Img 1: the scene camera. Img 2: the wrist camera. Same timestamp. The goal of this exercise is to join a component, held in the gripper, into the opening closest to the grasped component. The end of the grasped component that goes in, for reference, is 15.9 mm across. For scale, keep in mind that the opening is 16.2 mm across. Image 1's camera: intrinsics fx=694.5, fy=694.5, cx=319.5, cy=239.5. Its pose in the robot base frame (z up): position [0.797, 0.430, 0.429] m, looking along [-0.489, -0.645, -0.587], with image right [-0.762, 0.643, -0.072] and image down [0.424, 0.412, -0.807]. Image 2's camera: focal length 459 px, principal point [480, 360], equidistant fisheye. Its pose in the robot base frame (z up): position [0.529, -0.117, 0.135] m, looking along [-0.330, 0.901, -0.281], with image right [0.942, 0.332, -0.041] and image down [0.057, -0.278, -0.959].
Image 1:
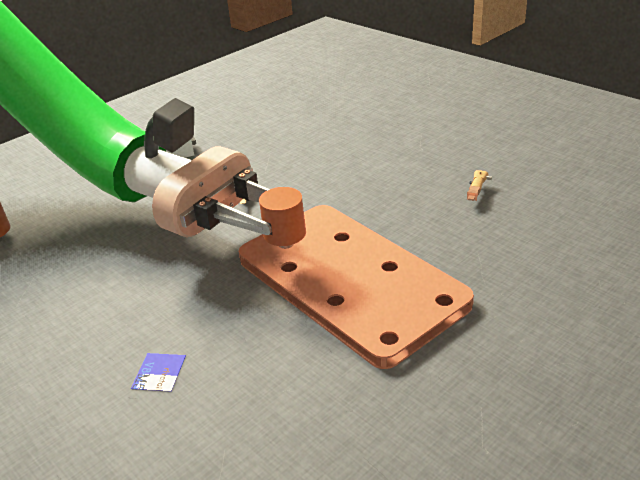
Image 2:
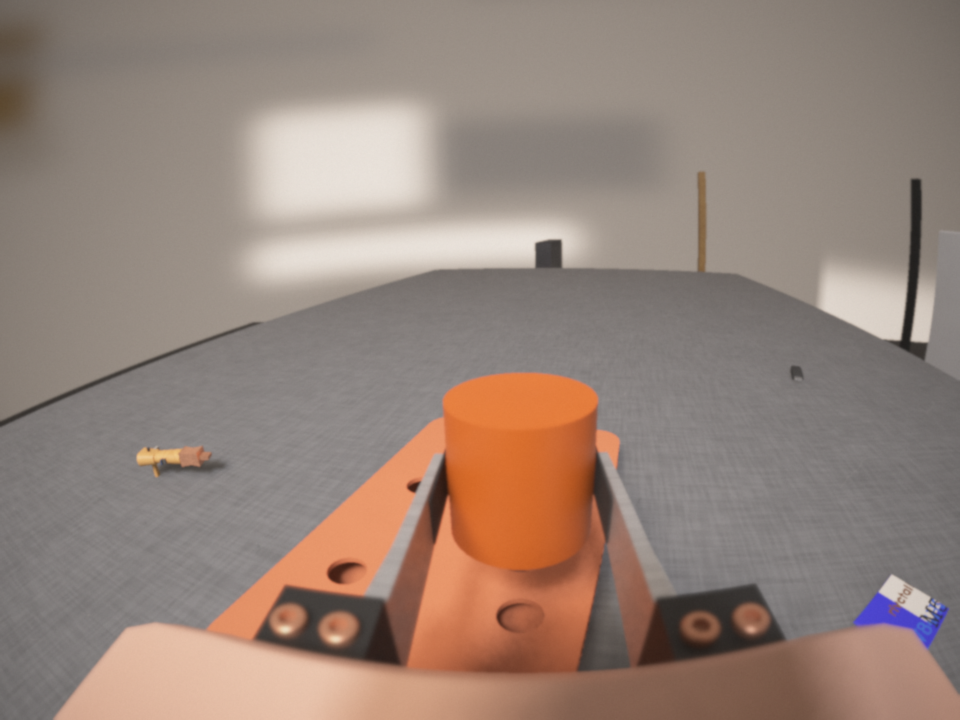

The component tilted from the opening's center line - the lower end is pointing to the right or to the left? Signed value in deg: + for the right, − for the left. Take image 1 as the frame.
0.0
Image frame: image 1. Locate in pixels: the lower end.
[286, 244]
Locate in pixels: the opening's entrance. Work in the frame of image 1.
[289, 266]
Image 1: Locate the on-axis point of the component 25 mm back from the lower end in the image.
[283, 222]
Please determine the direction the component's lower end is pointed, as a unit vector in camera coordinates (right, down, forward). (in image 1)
[0.07, 0.81, 0.59]
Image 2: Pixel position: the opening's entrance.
[520, 615]
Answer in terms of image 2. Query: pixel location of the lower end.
[520, 555]
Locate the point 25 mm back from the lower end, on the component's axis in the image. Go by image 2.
[521, 486]
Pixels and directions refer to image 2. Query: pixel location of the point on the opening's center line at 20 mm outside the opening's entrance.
[520, 573]
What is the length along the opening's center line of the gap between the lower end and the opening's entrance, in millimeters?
28
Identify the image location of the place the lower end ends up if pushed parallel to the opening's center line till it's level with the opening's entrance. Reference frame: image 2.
[520, 615]
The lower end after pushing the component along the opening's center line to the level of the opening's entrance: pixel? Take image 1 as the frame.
[289, 266]
